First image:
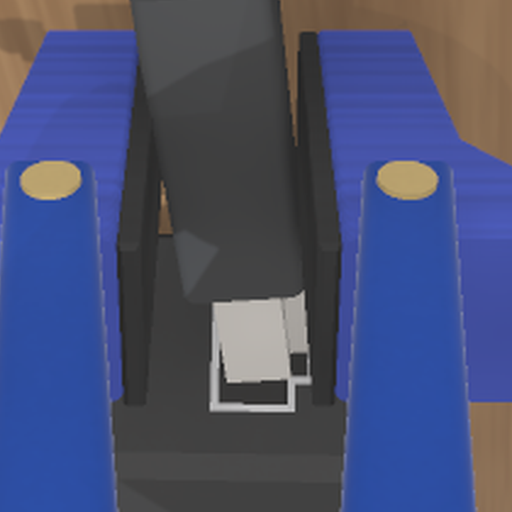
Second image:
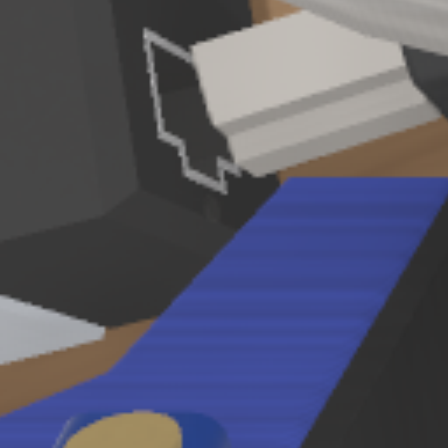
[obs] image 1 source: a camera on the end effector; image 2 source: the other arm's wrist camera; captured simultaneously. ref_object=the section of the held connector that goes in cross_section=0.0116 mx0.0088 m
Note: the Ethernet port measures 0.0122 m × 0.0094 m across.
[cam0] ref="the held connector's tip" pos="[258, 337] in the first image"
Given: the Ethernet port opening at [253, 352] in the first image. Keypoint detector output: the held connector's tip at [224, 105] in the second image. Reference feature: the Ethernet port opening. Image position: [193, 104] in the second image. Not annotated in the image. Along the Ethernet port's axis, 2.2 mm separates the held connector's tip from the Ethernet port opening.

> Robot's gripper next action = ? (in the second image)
Tilt the held connector's tail end 4 degrees down in the image and 8 degrees toward the camera, pivoting on its tip. Move the held connector 0.7 mm up in the image. Then guide it straight in.
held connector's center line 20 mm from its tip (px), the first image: [239, 205]
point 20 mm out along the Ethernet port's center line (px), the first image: [255, 241]
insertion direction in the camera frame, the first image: [0.00, 0.72, 0.70]
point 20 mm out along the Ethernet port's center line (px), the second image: [446, 40]
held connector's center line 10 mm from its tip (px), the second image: [352, 65]
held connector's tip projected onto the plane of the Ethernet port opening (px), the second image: [197, 112]
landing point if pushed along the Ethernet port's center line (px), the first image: [258, 348]
